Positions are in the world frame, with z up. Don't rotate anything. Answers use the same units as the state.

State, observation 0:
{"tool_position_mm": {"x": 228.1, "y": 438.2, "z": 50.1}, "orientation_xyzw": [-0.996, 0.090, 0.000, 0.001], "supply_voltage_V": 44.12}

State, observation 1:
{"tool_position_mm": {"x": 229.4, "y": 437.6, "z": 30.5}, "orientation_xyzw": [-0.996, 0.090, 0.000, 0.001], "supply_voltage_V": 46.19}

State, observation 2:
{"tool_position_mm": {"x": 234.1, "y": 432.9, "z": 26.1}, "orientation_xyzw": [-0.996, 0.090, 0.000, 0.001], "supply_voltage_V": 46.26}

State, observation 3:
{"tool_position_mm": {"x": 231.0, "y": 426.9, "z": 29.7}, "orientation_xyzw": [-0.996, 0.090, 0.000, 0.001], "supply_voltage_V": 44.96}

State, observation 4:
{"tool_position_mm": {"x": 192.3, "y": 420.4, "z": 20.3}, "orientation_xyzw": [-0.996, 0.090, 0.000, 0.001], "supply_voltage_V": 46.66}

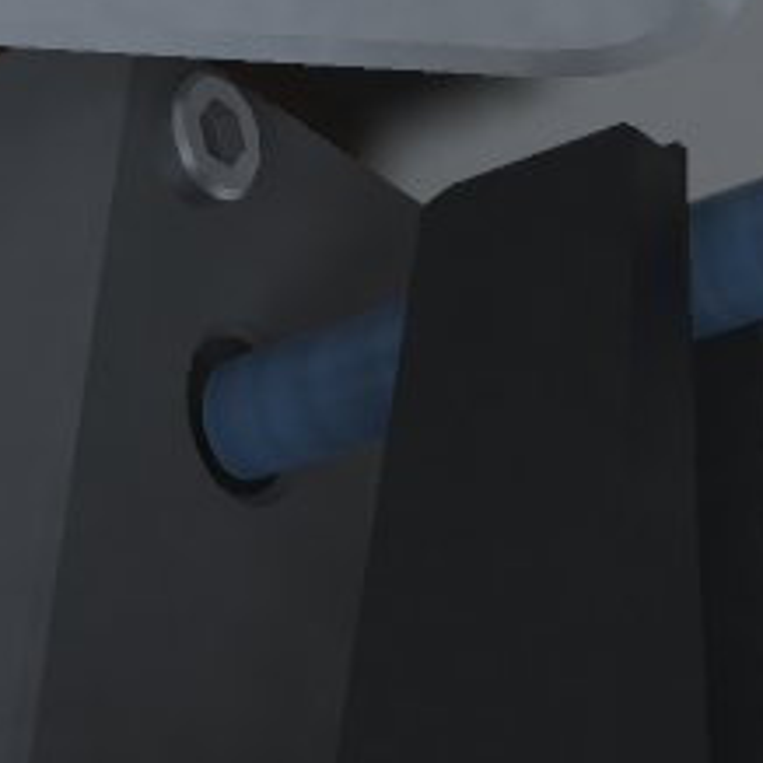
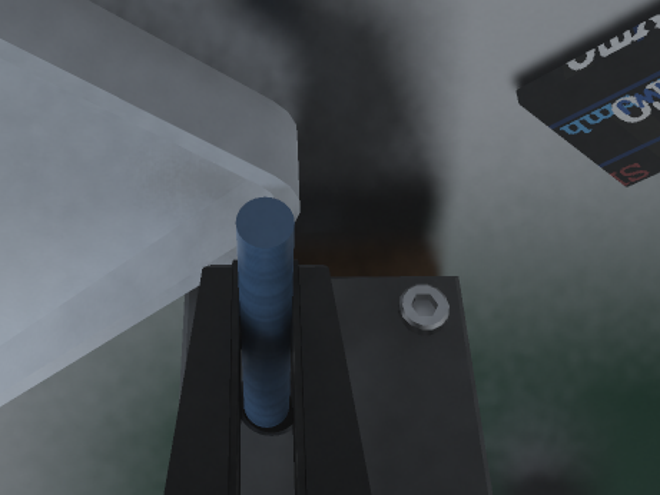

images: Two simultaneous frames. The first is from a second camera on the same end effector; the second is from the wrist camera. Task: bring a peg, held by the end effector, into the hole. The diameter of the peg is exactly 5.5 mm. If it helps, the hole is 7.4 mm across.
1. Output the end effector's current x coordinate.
192.3 mm
